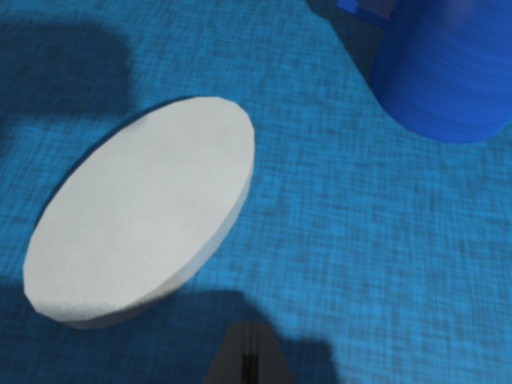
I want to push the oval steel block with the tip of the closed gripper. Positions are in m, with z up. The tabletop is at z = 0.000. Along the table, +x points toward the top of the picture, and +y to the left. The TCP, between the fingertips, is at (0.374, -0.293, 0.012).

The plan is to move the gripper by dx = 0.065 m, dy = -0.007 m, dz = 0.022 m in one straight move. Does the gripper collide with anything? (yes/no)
no
